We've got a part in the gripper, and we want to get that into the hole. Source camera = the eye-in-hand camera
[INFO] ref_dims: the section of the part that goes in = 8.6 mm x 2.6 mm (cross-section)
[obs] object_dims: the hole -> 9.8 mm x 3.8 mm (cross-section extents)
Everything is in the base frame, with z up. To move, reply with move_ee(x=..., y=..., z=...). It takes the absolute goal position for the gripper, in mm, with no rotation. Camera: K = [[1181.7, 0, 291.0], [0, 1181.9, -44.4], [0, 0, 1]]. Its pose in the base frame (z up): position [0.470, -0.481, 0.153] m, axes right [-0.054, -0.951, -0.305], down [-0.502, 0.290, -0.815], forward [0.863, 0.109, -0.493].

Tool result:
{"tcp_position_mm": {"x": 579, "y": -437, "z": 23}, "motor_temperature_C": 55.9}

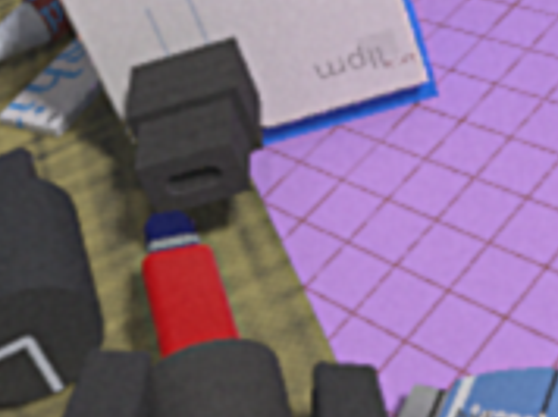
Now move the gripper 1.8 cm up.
move_ee(x=579, y=-437, z=41)

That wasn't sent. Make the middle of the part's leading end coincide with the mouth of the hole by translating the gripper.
move_ee(x=588, y=-441, z=21)
